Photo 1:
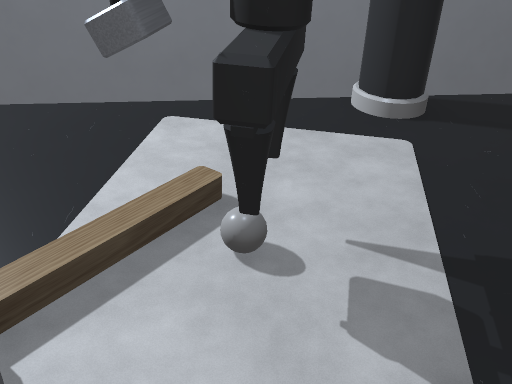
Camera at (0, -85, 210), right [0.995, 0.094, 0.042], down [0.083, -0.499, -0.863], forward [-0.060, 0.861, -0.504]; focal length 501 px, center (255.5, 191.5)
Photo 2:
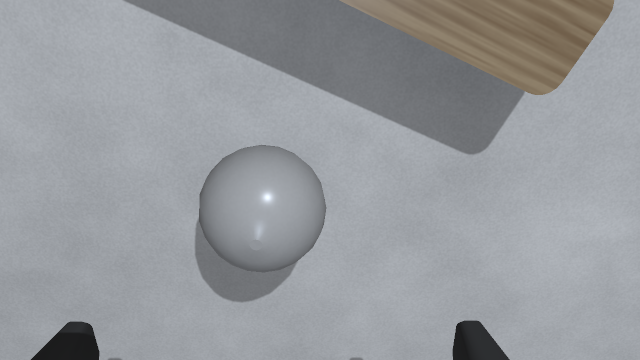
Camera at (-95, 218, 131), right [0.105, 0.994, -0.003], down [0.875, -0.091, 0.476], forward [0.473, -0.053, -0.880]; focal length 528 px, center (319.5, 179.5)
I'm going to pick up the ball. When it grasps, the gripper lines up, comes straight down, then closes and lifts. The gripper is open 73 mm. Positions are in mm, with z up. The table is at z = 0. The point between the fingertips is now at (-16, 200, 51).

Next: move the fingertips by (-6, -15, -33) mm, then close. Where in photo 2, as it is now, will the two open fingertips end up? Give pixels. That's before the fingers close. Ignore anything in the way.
(80, 232) and (367, 230)

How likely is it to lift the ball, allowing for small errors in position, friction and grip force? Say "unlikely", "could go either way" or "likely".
likely

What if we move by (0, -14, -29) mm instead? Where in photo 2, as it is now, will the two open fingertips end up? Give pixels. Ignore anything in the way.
(85, 258) and (371, 257)

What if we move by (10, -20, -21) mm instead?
(61, 313) and (352, 312)

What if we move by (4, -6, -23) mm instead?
(112, 285) and (410, 284)
